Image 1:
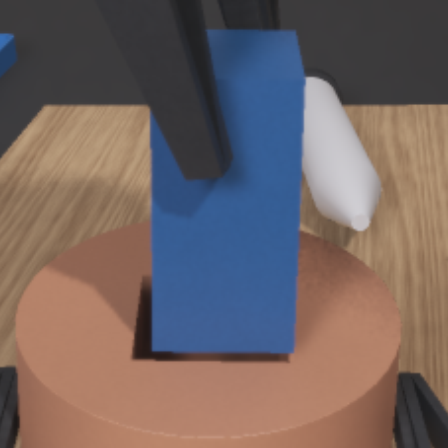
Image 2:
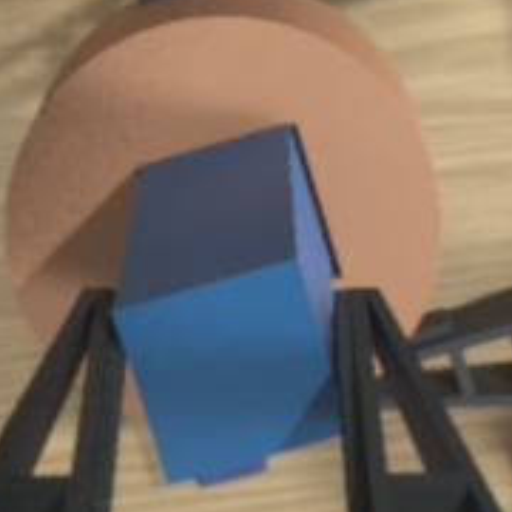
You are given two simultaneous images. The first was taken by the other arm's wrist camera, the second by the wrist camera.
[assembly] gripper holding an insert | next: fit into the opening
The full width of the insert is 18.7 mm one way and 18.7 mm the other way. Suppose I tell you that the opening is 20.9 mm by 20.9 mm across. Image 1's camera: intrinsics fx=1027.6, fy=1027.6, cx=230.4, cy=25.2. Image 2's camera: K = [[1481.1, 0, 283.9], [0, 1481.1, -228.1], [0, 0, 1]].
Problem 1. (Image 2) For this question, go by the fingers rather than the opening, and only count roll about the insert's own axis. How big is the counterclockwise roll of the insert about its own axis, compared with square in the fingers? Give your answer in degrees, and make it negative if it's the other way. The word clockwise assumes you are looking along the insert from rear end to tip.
17
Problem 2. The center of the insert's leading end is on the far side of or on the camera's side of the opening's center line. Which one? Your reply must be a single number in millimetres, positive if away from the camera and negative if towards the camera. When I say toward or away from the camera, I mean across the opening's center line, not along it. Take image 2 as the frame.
-1.7
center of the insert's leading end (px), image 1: [223, 311]
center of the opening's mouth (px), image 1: [211, 316]
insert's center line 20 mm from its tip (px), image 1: [225, 183]
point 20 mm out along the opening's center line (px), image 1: [213, 187]
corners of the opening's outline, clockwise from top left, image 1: [142, 275], [280, 277], [289, 362], [130, 360]
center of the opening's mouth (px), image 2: [239, 223]
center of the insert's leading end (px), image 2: [236, 213]
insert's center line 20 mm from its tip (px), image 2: [234, 286]
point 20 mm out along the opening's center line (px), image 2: [235, 297]
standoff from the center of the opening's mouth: 0.9 mm
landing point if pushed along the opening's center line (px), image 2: [236, 210]
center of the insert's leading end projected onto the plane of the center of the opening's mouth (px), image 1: [223, 316]
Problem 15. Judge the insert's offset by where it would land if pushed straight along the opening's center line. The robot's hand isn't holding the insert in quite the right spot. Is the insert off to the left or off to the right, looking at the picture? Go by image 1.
It's off to the right.
